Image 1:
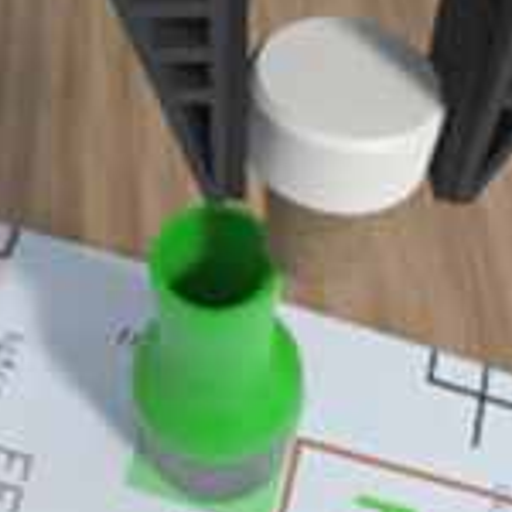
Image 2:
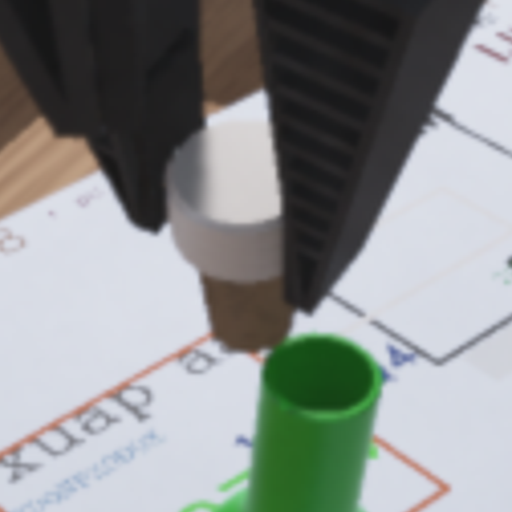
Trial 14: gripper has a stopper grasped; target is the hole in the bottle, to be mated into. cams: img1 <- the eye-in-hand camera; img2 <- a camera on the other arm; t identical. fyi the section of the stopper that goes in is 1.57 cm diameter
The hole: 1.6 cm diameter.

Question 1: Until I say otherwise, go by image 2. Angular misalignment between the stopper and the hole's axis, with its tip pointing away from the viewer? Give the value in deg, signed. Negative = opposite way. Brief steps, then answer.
If it were straight, the stopper would be seen about 45° from end-on
It's seen about 40° from end-on
Its back end leans 45 - 40 = 5° toward the viewer, so its tip points away from the viewer
So: 5
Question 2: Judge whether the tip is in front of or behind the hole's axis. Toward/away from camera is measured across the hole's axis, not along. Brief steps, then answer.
Image 2: tip at (251, 319), hole at (322, 374)
Image 1: tip at (312, 245), hole at (215, 258)
Let g be the gap along the axis, d the offset away from image 2's camera, and s the offset to the right in image 2
s ≈ -11.8 mm
In image 2 it looks 6.6 mm out along the axis: 0.69 g + 0.72 d + 0.02 s = 6.6
In image 1 it looks 1.7 mm out along the axis: 0.47 g - 0.78 d - 0.41 s = 1.7
Solving: g = 3.5 mm, d = 6.1 mm
So: Behind
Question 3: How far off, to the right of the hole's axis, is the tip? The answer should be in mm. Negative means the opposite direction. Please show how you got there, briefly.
Tip at (251, 319), hole at (322, 374)
Gap along the axis ≈ 3.6 mm
Pushed straight in, it lands at (249, 335)
Its miss has a component of 77.0 px to the left
Scale that way ≈ 6.51 px/mm
Offset = 77.0 / 6.51 = 11.8 mm
So: -11.8
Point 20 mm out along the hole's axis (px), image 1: (214, 180)
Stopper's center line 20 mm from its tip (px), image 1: (334, 146)
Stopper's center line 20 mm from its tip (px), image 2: (246, 228)
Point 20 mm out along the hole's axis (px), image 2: (337, 278)
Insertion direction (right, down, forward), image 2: [-0.06, 0.62, 0.79]
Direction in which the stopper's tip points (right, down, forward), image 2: [0.06, 0.55, 0.83]
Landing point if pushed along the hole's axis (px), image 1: (309, 257)
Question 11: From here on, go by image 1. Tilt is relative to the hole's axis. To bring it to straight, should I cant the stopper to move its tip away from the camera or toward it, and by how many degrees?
Tip away from the camera, 8°
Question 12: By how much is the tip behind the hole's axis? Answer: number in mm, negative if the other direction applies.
1.6
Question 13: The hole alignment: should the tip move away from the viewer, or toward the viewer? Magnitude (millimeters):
1.6 mm toward
